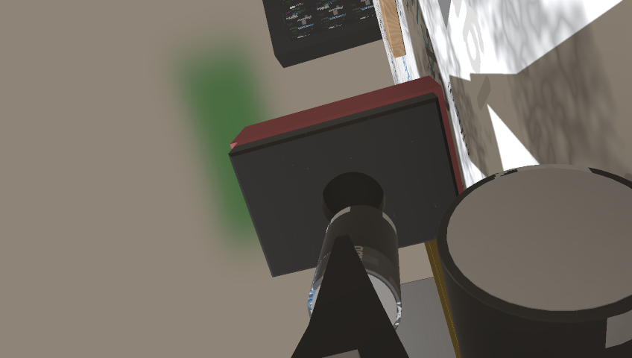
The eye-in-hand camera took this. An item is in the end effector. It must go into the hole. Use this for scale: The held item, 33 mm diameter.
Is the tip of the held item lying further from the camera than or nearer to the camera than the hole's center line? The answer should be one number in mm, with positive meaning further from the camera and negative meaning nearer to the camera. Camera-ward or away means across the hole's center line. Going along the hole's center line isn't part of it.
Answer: -1
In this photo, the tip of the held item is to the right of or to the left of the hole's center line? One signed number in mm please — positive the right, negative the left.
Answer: 4
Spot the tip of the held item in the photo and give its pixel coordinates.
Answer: [361, 238]
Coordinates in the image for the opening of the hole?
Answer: [353, 202]
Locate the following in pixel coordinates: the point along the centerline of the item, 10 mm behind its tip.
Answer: [360, 247]
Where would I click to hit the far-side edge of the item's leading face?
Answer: [362, 270]
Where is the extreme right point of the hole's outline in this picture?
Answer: [385, 201]
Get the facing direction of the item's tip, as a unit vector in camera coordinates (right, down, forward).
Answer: [0.13, -0.30, 0.95]
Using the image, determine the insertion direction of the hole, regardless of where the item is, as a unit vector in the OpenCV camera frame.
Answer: [0.06, -0.33, 0.94]
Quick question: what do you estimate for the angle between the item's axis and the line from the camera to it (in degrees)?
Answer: 24
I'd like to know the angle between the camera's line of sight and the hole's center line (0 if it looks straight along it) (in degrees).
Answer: 22
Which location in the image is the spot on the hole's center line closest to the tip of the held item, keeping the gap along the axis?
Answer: [353, 239]
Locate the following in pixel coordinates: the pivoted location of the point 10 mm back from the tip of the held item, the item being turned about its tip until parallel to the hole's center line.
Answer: [362, 247]
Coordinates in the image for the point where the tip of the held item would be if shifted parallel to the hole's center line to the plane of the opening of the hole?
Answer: [359, 200]
